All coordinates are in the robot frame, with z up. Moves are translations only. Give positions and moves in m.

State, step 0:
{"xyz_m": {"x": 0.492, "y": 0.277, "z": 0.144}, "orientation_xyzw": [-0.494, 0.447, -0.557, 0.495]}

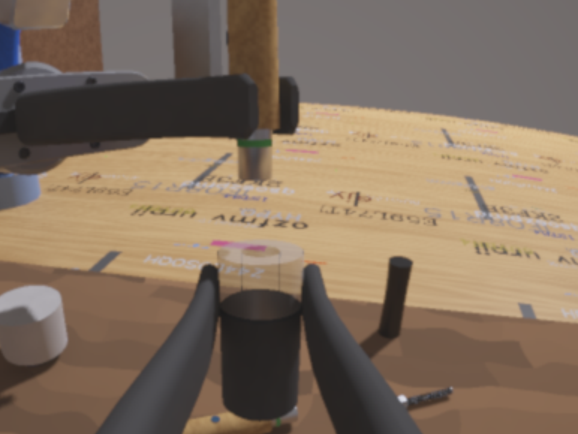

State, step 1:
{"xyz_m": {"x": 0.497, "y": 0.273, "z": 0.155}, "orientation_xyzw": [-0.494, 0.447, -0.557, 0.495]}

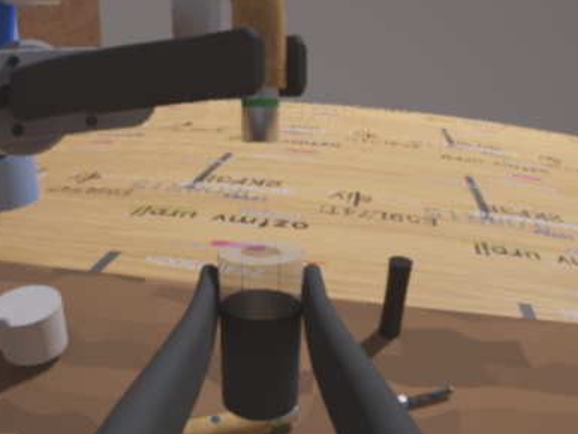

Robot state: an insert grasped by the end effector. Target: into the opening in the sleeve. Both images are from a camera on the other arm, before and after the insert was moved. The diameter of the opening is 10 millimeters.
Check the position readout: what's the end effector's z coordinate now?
0.155
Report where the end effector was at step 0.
{"x": 0.492, "y": 0.277, "z": 0.144}
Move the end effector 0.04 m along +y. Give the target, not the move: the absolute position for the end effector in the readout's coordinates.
{"x": 0.497, "y": 0.313, "z": 0.155}
